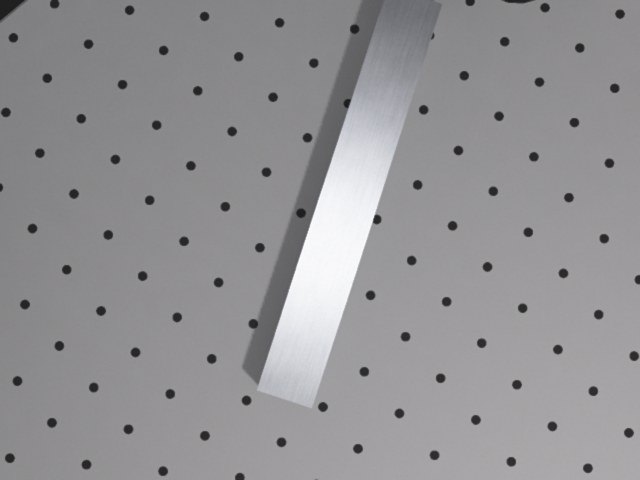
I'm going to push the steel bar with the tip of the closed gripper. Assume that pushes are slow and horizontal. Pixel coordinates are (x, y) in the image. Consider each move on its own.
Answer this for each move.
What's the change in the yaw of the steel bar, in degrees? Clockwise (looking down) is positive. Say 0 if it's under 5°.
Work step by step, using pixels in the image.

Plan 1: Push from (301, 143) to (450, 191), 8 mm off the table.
Center of mass: (349, 196)
Looking along the push, its line passes 19 mm left of the center of mass.
Pushing on the left turns it clockwise.
Answer: 36

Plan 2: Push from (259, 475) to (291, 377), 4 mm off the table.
Center of mass: (349, 196)
The line of the push goes through the center of mass.
That leaves almost no lever to turn it.
Answer: 0
